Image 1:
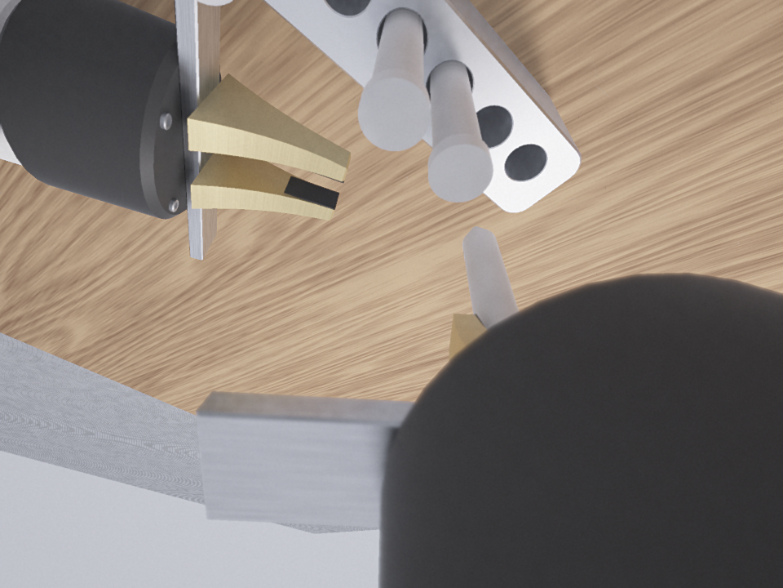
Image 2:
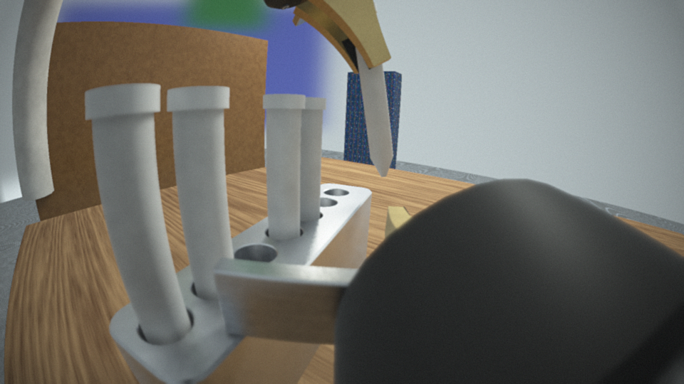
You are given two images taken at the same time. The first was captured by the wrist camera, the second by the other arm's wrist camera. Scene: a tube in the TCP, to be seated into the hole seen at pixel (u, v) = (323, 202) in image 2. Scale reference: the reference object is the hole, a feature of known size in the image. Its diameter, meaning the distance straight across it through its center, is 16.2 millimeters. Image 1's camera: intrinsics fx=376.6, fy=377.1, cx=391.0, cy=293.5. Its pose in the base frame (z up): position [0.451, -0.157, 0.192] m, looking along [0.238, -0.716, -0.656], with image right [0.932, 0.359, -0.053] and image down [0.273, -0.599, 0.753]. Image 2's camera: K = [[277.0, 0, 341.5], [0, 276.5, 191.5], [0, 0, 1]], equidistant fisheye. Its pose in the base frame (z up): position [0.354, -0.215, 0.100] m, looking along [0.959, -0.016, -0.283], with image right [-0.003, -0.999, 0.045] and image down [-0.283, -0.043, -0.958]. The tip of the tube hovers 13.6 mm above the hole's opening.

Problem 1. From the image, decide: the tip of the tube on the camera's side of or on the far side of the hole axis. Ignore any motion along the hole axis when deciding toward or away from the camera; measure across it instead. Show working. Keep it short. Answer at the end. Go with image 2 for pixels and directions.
Image 2: tip at (383, 176), hole at (323, 202)
Image 1: tip at (475, 229), hole at (490, 128)
Let g be the gap along the axis, d the offset away from image 2's camera, and s the offset to the right in image 2
s ≈ 34.4 mm
In image 2 it looks 16.5 mm out along the axis: 0.95 g + 0.32 d - 0.04 s = 16.5
In image 1 it looks -15.8 mm across the axis (right is positive): 0.66 d - 0.75 s = -15.8
Solving: g = 13.7 mm, d = 15.2 mm
Answer: far side

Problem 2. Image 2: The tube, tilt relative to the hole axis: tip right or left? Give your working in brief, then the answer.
Tip at (383, 176)
50 mm back along its center line: (374, 92)
If it were straight, that would be at (389, 92)
The difference has a component of 16.0 px left
At about 1.75 px/mm, that's 16.0 / 1.75 = 9.1 mm
Its rear end leans asin(9.1 / 50) = 10° that way, so its tip points right
Answer: right

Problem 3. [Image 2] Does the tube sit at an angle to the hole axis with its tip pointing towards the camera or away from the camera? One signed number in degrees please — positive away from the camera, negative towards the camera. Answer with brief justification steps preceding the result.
If it were straight, the tube would be seen about 77° from end-on
It's seen about 71° from end-on
Its rear end leans 77 - 71 = 6° towards the camera, so its tip points away from the camera
Answer: 6
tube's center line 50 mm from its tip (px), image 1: (492, 301)
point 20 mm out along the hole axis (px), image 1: (497, 155)
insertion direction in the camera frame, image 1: [0.05, -0.75, 0.66]
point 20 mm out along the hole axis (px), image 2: (324, 167)
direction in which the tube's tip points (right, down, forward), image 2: [0.14, 0.92, 0.37]
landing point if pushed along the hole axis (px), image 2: (381, 197)
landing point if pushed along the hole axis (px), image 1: (473, 210)

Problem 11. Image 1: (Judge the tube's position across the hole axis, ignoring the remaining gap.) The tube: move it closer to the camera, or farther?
Closer

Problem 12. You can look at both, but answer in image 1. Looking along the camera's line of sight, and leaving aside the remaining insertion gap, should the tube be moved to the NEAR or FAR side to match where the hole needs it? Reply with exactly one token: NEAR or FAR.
NEAR
